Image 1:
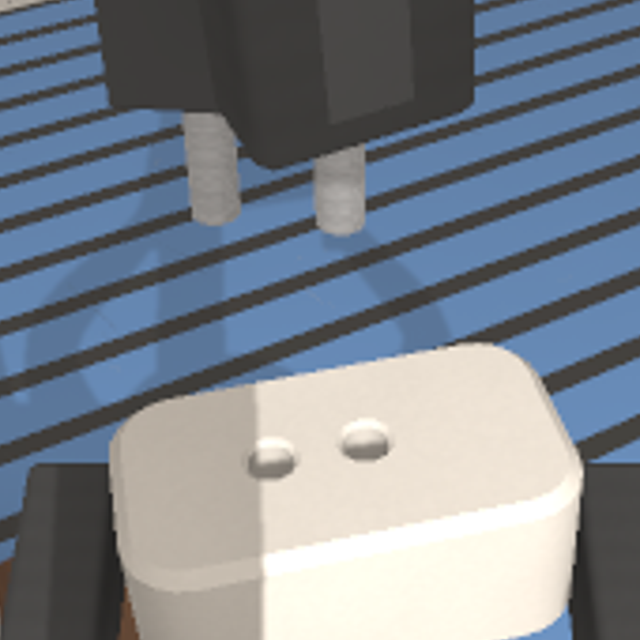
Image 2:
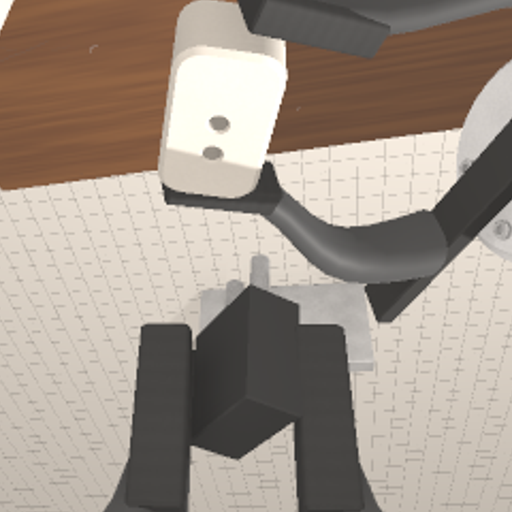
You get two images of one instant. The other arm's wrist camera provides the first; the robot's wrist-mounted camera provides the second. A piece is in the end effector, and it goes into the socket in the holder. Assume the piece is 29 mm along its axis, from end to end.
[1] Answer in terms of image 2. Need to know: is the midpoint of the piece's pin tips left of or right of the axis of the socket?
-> Right
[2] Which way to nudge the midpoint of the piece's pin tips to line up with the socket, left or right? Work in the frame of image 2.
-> Left
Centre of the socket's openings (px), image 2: (214, 140)
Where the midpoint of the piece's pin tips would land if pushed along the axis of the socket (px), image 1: (307, 519)
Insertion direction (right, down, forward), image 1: [0.05, 0.78, 0.62]
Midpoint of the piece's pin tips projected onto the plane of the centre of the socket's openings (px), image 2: (248, 153)
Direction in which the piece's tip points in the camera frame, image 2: [0.08, -0.70, 0.71]
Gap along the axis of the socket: 29.3 mm
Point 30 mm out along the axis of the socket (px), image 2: (208, 263)
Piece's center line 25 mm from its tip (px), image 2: (242, 407)
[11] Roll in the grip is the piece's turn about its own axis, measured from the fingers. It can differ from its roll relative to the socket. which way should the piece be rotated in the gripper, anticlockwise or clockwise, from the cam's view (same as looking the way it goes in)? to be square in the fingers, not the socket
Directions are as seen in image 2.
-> anticlockwise
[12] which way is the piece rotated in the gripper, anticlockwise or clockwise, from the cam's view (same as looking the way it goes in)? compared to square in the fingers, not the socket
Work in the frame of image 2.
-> clockwise
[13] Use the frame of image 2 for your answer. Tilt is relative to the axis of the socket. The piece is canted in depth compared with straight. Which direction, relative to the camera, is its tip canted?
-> Away from the camera
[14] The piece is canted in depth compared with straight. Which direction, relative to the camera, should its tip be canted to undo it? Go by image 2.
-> Toward the camera
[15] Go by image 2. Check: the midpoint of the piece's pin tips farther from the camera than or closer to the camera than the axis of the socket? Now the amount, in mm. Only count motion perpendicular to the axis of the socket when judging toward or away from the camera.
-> Farther, 3.3 mm
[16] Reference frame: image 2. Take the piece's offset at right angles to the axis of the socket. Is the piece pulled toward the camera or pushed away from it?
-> pushed
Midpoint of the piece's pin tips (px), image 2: (247, 273)
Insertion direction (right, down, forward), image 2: [0.06, -0.73, 0.68]
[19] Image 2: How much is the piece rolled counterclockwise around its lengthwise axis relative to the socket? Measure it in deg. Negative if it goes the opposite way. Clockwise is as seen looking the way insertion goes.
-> -21
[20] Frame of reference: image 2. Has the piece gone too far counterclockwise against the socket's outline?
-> No
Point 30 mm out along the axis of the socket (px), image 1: (291, 142)
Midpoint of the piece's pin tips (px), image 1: (278, 216)
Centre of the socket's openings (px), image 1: (318, 449)
